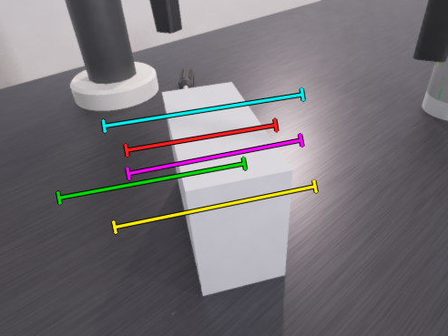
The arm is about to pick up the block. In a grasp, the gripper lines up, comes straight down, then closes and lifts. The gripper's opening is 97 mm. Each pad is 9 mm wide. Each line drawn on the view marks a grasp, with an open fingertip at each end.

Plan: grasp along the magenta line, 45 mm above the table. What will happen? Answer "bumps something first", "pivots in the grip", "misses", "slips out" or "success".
success
